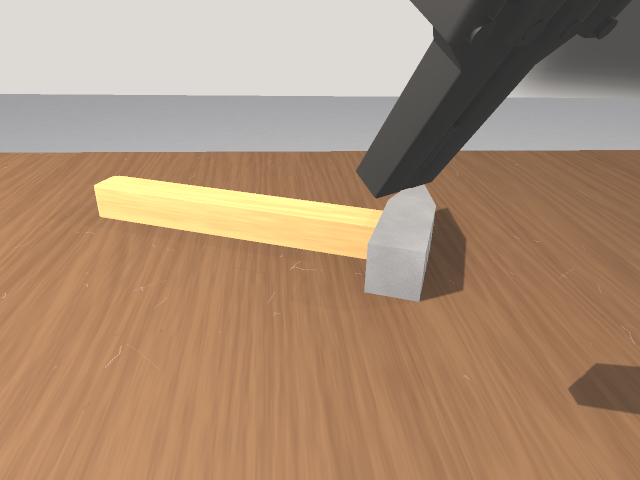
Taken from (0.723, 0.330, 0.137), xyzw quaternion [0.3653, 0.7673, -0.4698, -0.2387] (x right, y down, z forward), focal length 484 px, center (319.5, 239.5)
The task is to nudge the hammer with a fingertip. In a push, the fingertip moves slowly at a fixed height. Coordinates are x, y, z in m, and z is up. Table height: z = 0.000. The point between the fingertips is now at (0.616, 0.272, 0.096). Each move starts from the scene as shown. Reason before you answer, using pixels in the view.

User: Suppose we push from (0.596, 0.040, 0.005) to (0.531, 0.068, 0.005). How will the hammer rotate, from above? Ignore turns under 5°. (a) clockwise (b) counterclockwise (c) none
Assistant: Center of mass: (385, 233)
Path: (80, 226) to (191, 207)
Looking along the push, its line passes 0.111 m left of the center of mass.
Pushing on the left turns it clockwise.
Answer: a

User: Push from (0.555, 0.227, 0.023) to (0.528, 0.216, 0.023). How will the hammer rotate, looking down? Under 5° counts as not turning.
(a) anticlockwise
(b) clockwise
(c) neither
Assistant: Center of mass: (385, 233)
Path: (364, 273) to (375, 246)
The line of the push goes through the center of mass.
That leaves almost no lever to turn it.
Answer: c
